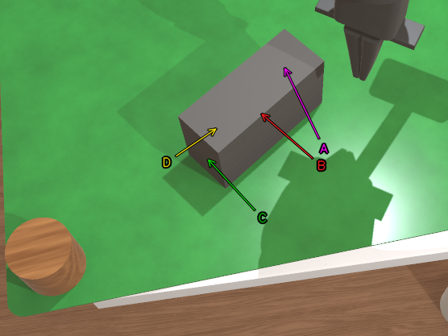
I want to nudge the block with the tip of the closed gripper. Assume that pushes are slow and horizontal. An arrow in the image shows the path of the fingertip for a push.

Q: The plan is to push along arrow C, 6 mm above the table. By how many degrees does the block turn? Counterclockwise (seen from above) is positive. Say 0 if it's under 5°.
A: -31
